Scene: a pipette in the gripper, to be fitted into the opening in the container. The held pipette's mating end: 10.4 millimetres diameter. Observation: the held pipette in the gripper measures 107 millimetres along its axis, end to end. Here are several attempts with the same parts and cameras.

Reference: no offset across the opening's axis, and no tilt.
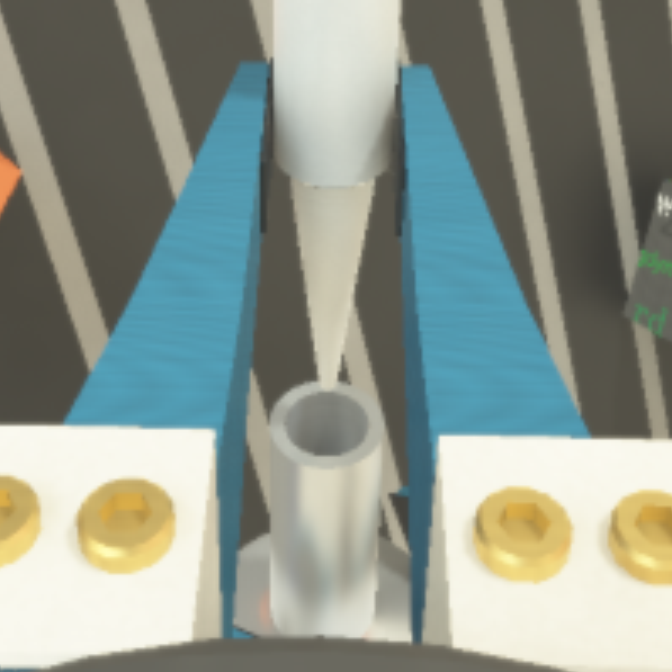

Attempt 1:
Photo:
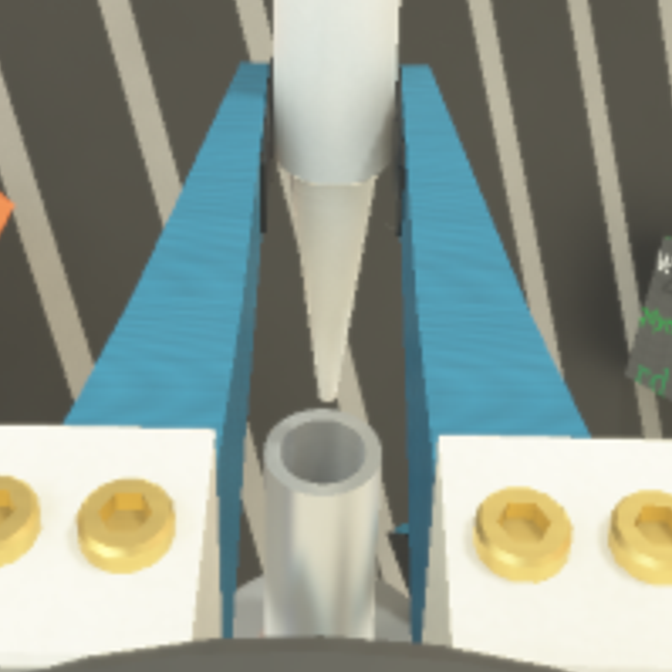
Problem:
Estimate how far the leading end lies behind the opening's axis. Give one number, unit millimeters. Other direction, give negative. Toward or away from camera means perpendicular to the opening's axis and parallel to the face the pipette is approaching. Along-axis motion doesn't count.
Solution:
2

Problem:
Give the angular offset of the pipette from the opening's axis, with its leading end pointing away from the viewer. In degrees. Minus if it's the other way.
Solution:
0

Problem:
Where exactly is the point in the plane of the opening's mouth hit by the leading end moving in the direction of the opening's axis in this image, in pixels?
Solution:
(326, 440)

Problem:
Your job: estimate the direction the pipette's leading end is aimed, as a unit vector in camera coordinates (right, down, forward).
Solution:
[-0.02, 0.88, 0.47]

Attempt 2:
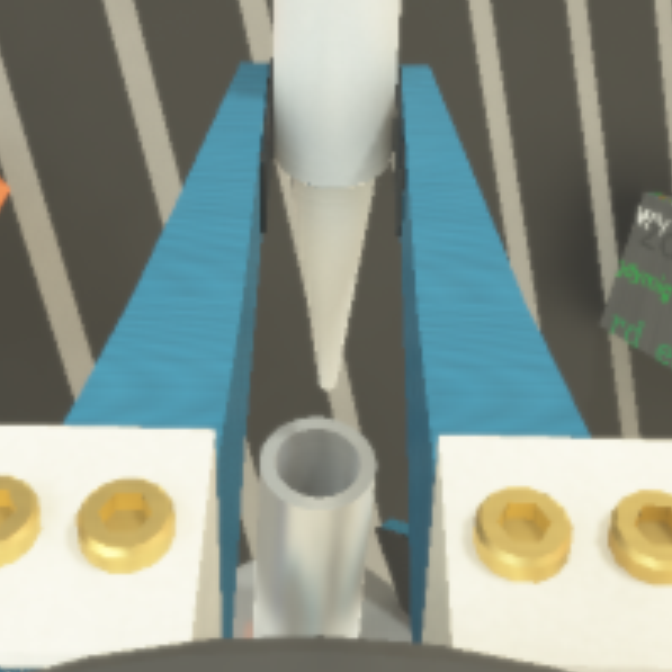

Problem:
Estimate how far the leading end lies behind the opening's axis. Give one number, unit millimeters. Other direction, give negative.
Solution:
4

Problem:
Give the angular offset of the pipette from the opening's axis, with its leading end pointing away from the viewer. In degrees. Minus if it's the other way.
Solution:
-1

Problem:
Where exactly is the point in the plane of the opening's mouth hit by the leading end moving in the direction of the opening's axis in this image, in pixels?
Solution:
(323, 437)

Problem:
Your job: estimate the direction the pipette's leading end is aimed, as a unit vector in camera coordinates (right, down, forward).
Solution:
[-0.02, 0.86, 0.52]

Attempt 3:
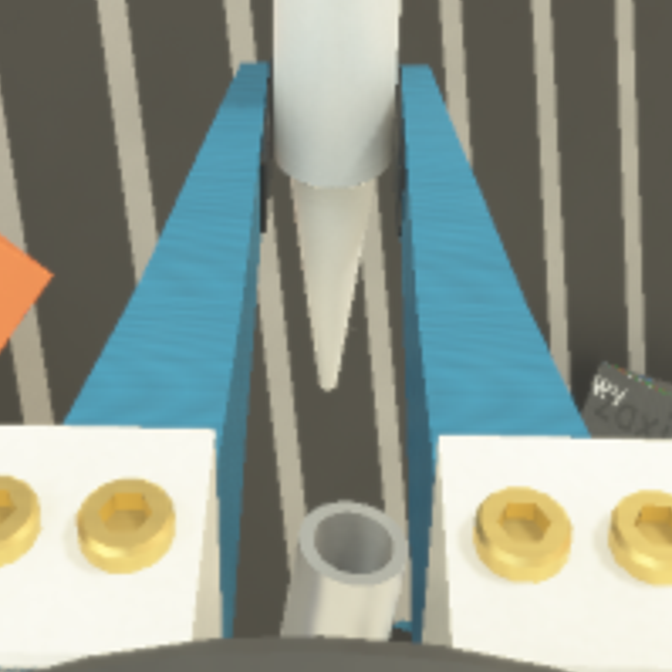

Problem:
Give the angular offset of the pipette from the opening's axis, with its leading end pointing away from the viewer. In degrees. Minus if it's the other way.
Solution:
8

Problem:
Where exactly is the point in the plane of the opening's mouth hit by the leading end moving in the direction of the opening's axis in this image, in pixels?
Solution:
(299, 534)

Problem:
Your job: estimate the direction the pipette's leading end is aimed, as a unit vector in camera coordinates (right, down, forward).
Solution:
[-0.02, 0.86, 0.52]

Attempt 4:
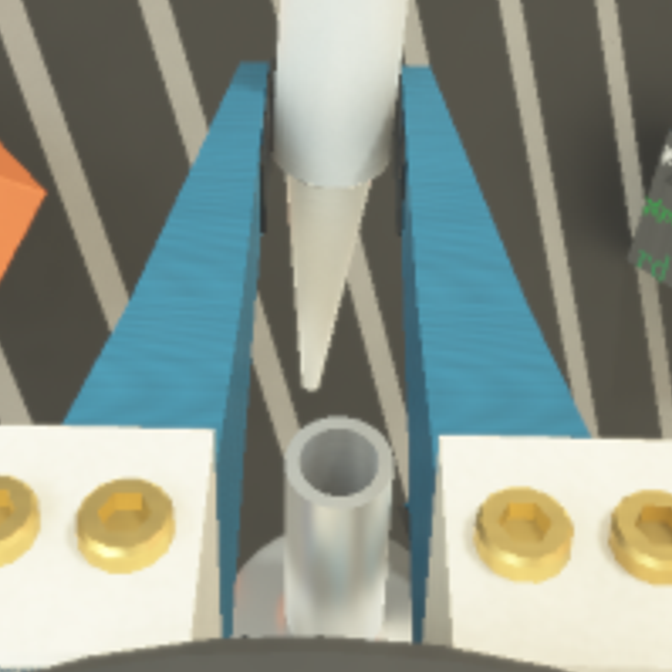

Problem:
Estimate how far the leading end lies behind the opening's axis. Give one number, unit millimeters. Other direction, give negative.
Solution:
-3

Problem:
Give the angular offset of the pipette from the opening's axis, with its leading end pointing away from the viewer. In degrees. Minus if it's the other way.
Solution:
-5

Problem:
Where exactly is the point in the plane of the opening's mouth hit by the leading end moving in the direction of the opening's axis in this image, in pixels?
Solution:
(309, 481)

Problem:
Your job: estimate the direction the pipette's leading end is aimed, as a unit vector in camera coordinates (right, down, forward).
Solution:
[-0.07, 0.86, 0.51]

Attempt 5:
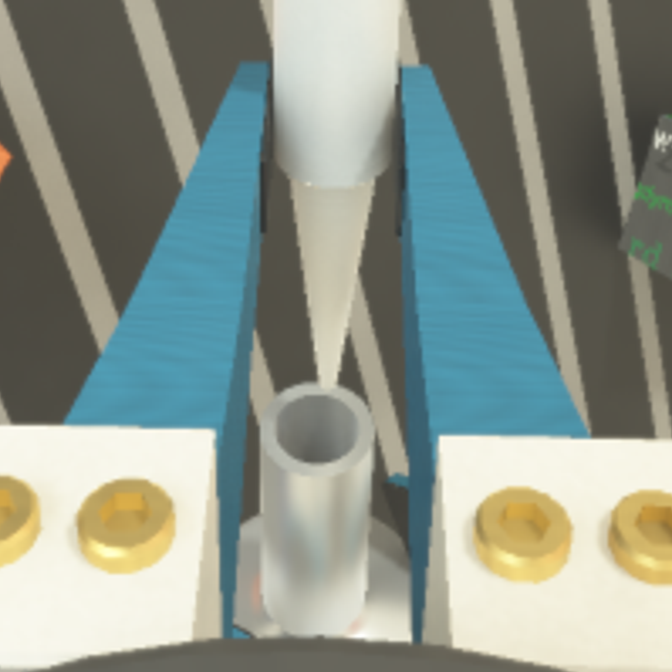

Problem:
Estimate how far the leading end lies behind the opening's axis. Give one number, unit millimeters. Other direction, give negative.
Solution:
1

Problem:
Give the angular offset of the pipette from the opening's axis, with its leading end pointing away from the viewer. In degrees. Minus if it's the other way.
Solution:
-5

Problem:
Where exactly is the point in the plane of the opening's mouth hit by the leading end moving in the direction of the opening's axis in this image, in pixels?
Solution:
(326, 422)

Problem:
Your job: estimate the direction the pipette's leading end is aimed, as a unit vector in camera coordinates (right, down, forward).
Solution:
[-0.02, 0.86, 0.52]

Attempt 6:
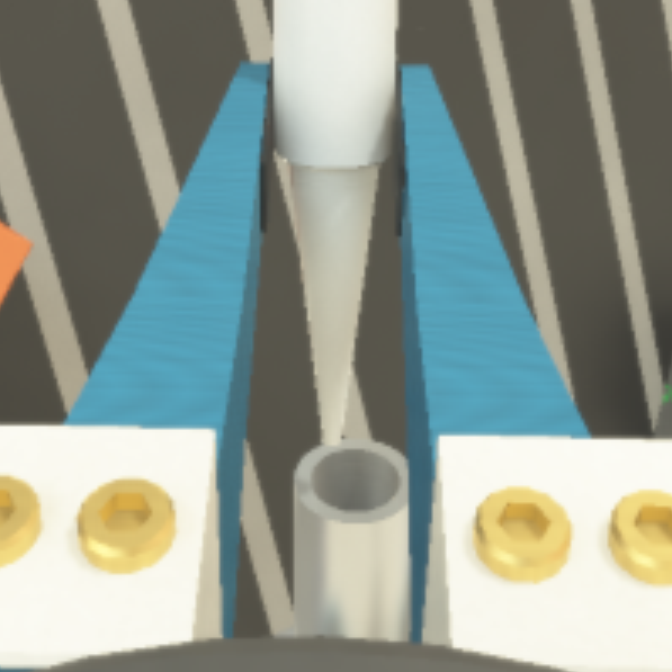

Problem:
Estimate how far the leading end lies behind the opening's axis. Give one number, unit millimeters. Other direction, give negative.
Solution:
-2

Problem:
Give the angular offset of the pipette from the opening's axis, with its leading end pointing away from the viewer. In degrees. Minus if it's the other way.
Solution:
-10

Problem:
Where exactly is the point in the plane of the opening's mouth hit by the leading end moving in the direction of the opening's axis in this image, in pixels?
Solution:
(331, 493)

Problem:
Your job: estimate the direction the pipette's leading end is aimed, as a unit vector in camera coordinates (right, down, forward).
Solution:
[-0.01, 0.97, 0.24]

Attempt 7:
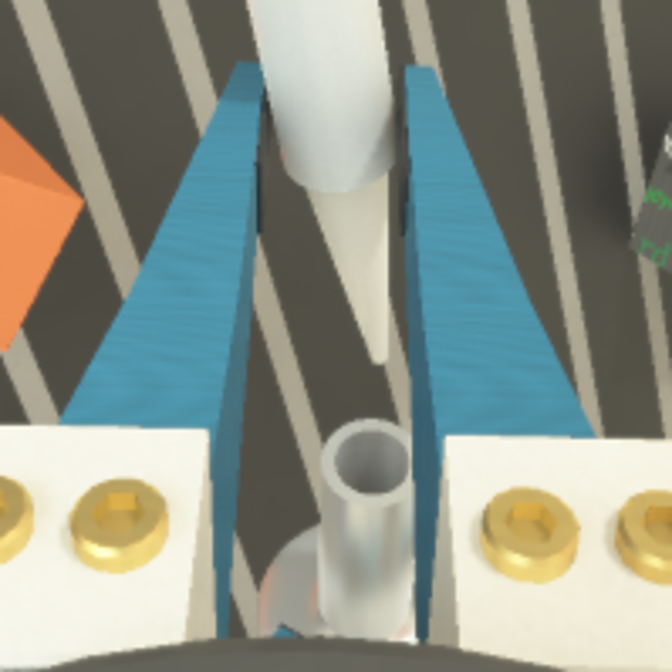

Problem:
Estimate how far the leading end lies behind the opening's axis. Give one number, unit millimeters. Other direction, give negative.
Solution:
-5

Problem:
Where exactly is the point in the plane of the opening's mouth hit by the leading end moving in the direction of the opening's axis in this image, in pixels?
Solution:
(371, 493)

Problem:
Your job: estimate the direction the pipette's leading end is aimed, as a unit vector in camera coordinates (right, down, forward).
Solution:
[0.14, 0.79, 0.60]
